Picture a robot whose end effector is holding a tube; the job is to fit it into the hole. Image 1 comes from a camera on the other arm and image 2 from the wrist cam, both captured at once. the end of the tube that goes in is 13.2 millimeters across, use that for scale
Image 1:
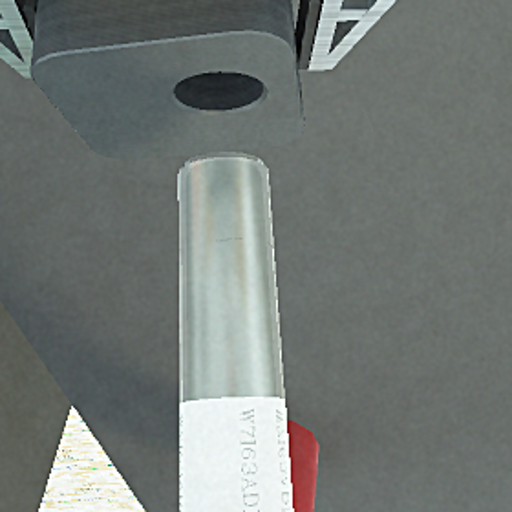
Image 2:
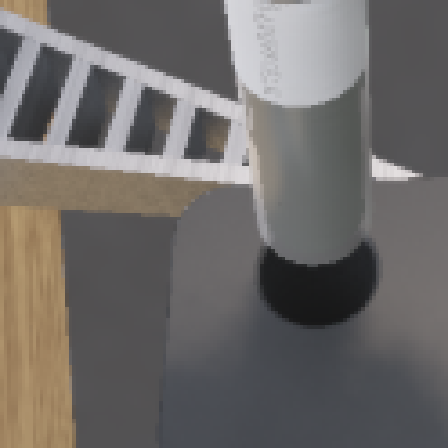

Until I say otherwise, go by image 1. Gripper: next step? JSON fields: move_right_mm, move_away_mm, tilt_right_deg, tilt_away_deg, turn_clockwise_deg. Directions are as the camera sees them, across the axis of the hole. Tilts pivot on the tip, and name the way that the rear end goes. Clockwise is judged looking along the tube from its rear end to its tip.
{"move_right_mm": -0.2, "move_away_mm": -0.3, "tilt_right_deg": 0, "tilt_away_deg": 0, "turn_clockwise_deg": 0}

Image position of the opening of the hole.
(218, 94)

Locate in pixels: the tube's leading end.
(223, 167)

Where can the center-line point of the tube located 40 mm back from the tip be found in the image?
(235, 485)

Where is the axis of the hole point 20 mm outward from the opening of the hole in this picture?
(224, 221)

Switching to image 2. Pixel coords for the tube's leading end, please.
(315, 216)

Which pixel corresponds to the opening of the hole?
(317, 269)

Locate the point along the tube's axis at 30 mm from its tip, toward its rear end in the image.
(301, 57)

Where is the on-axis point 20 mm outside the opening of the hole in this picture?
(308, 178)

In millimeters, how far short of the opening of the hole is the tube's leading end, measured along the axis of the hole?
12 mm

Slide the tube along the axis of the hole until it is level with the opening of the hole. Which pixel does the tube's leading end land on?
(320, 268)

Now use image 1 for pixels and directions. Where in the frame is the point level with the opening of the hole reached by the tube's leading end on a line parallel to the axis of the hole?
(220, 95)
